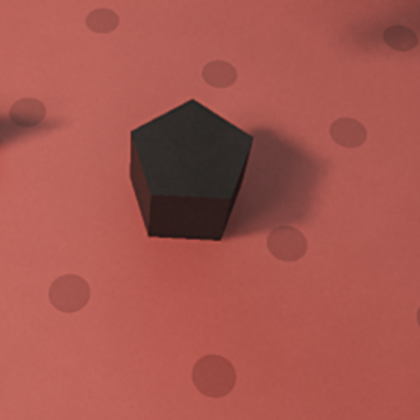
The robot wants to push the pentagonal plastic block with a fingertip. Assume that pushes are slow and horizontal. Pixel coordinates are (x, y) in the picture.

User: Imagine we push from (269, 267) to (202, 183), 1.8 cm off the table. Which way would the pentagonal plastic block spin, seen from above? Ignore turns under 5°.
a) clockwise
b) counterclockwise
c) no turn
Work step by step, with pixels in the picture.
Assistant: In the picture, it goes mostly up.
The center of mass is at (188, 174). Projected to the push's height, it's at (189, 167).
The push's line passes through the center of mass.
Pushing up, through the center of mass, slides it with almost no turn.
Answer: c
